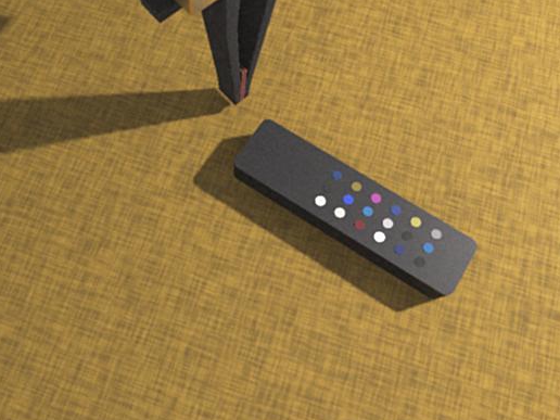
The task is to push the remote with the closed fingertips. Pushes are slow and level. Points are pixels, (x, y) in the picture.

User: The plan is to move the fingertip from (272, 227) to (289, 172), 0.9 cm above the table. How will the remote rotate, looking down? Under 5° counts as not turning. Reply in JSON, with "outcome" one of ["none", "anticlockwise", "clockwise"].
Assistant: {"outcome": "clockwise"}

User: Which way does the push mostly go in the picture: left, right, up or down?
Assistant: up
